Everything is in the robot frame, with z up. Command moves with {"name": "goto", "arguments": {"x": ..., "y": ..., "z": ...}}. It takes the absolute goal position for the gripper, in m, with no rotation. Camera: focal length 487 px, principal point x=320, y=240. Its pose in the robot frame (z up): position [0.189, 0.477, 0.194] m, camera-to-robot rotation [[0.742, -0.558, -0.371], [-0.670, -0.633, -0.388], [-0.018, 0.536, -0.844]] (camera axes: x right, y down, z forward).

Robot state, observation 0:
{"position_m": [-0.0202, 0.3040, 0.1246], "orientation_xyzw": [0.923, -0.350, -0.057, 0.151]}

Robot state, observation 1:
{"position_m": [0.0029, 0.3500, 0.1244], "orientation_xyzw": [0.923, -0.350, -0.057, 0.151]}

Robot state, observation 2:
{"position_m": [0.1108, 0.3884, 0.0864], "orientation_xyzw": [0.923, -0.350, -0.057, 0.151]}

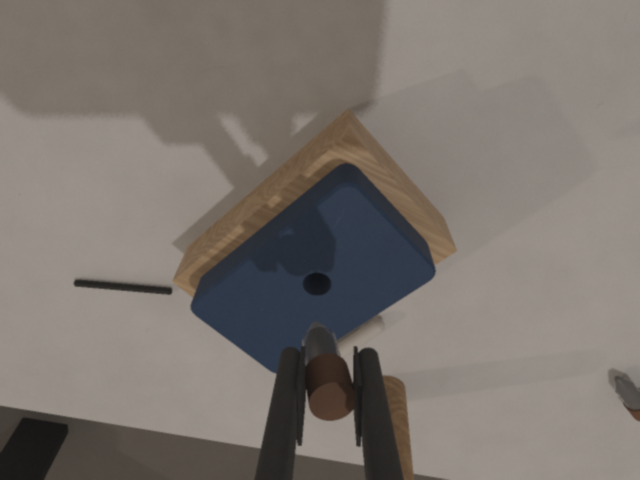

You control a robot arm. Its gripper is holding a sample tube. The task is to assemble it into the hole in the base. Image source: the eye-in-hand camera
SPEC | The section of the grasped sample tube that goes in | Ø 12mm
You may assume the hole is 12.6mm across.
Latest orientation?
[0.923, -0.350, -0.057, 0.151]
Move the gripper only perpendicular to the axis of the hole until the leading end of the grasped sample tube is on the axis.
{"name": "goto", "arguments": {"x": 0.1072, "y": 0.3846, "z": 0.0864}}
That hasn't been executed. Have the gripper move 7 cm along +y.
{"name": "goto", "arguments": {"x": 0.1108, "y": 0.4584, "z": 0.0864}}
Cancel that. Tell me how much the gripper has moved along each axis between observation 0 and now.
[0.1310, 0.0844, -0.0382]
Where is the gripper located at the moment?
[0.1108, 0.3884, 0.0864]
